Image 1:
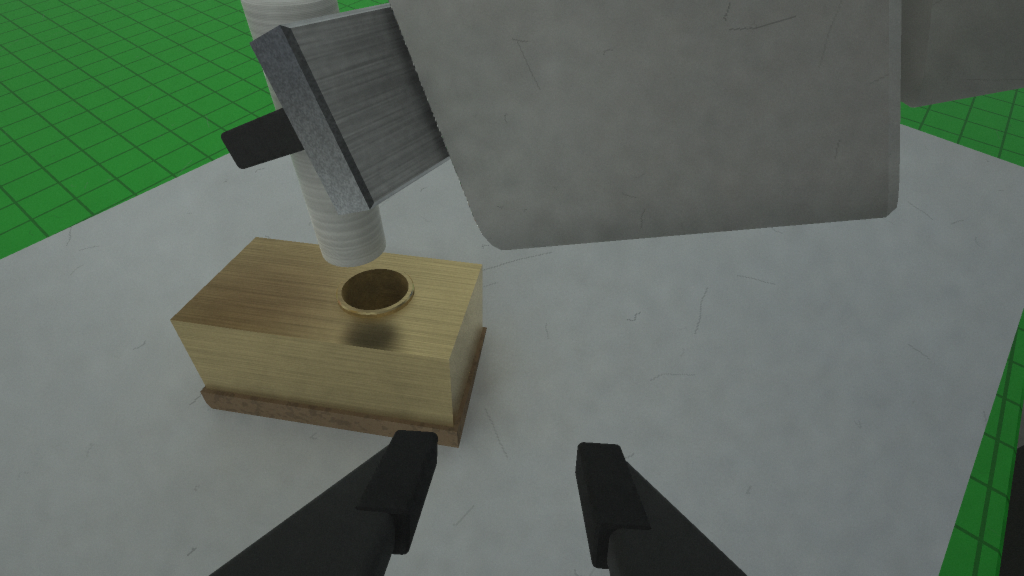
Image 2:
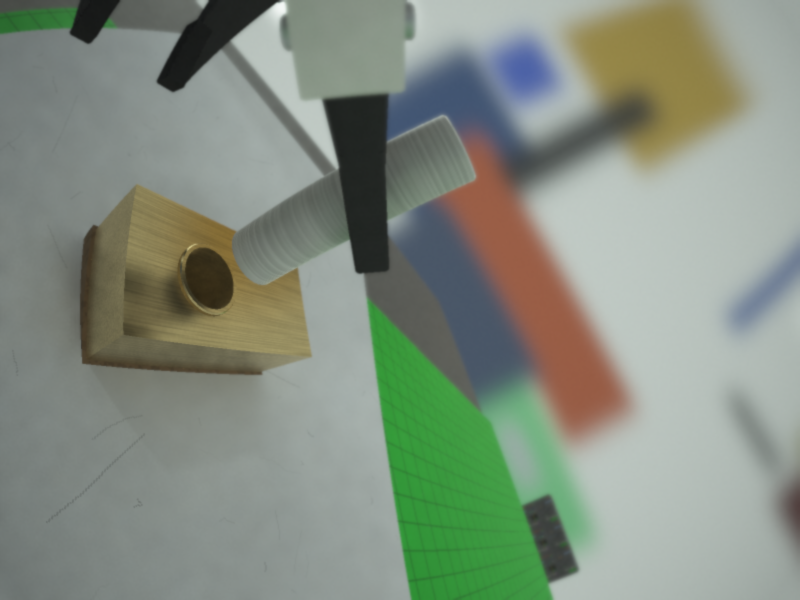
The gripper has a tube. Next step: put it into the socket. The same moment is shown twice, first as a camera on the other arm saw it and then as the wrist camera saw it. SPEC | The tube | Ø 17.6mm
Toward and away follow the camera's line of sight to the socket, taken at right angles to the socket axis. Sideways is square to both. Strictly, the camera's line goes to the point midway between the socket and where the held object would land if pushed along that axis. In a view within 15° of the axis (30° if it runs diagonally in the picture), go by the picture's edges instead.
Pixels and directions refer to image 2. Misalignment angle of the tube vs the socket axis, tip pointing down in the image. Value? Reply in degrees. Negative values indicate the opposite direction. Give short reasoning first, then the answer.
Tip at (253, 256)
50 mm back along its center line: (411, 169)
If it were straight, that would be at (415, 181)
The difference has a component of 13.2 px up in the image
At about 4.14 px/mm, that's 13.2 / 4.14 = 3.2 mm
Its back end leans asin(3.2 / 50) = 4° that way, so its tip points down in the image
Answer: 4
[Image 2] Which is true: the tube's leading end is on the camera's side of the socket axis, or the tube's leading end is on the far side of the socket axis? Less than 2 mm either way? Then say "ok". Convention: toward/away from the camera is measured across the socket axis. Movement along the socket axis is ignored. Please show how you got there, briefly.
Image 2: tip at (253, 256), socket at (210, 277)
Image 1: tip at (354, 246), socket at (375, 288)
Let g be the gap along the axis, d the offset away from image 2's camera, and s the offset downward in image 2
s ≈ 0.7 mm
In image 2 it looks 13.8 mm out along the axis: 0.72 g + 0.7 d = 13.8
In image 1 it looks -3.7 mm across the axis (right is positive): -0.99 d - 0.13 s = -3.7
Solving: g = 15.6 mm, d = 3.6 mm
Answer: Far side
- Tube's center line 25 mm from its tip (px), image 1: (333, 167)
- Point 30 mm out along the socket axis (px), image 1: (359, 200)
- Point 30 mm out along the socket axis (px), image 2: (284, 238)
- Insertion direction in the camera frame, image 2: [-0.91, 0.31, 0.29]
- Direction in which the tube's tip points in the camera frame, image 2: [-0.89, 0.38, 0.26]
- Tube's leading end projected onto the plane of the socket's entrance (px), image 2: (218, 275)
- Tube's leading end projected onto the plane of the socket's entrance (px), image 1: (362, 290)
